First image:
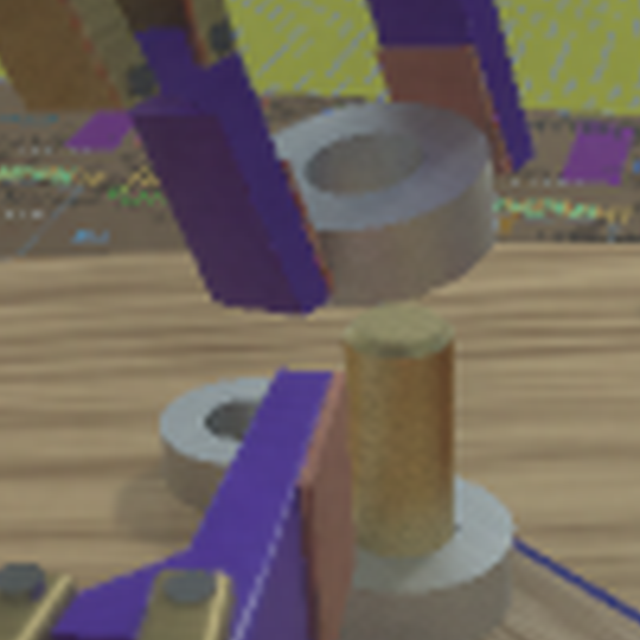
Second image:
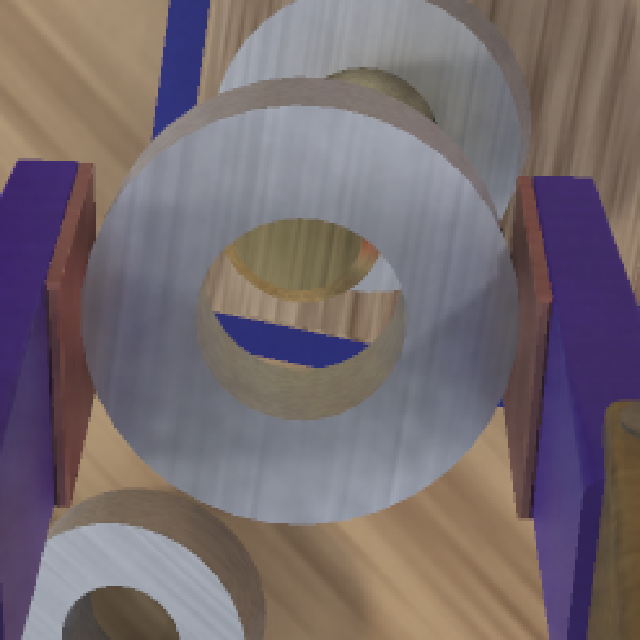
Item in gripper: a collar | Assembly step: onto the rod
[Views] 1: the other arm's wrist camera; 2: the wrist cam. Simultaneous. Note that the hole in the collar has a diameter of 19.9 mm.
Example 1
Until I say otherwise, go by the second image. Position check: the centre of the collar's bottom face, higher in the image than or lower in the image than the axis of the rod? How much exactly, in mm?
Lower, 0.8 mm
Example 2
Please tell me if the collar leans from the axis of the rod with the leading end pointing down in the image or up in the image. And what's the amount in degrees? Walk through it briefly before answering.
Leading end at (304, 276)
10 mm back along its center line: (302, 305)
If it were straight, that would be at (282, 305)
The difference has a component of 0.0 px up in the image
At about 9.93 px/mm, that's 0.0 / 9.93 = 0.0 mm
Its back end leans asin(0.0 / 10) = 0° that way
Answer: 0 deg
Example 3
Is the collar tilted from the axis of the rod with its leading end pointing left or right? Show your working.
Leading end at (304, 276)
10 mm back along its center line: (302, 305)
If it were straight, that would be at (282, 305)
The difference has a component of 19.4 px right
At about 10.16 px/mm, that's 19.4 / 10.16 = 1.9 mm
Its back end leans asin(1.9 / 10) = 11° that way, so its leading end points left
Answer: Left
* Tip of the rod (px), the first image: (398, 323)
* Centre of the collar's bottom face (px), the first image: (376, 238)
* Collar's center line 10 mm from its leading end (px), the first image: (367, 187)
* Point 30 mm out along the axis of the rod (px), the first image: (397, 161)
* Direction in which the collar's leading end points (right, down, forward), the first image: [0.05, 0.80, 0.60]
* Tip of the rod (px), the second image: (296, 223)
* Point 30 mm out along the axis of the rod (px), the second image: (229, 303)
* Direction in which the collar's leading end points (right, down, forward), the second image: [-0.03, -0.23, 0.97]
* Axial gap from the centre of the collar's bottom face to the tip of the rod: 17.4 mm
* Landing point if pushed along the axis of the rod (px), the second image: (337, 232)
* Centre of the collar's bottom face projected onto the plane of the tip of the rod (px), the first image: (377, 330)
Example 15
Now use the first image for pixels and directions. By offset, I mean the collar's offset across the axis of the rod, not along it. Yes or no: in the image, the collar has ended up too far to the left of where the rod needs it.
Yes
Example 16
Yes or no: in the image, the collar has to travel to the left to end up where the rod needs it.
No
